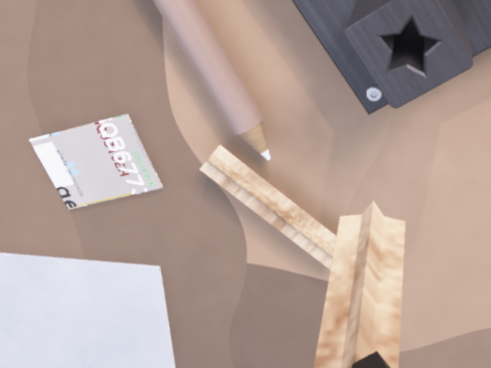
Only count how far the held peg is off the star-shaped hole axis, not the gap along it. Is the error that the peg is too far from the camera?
Yes
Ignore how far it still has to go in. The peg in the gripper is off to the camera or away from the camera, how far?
Away from the camera, 14 mm.
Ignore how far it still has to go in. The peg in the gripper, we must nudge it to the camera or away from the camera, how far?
To the camera, 14 mm.
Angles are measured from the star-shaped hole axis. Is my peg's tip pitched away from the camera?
No.
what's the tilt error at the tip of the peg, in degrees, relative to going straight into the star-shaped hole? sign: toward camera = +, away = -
+7.4°
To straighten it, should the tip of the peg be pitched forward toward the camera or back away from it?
The tip should be pitched back away from the camera.
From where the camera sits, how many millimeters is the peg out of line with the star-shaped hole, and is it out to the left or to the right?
3 mm, to the left
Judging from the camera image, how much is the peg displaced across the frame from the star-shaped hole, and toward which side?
3 mm toward the left
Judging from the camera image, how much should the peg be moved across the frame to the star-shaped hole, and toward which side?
3 mm toward the right
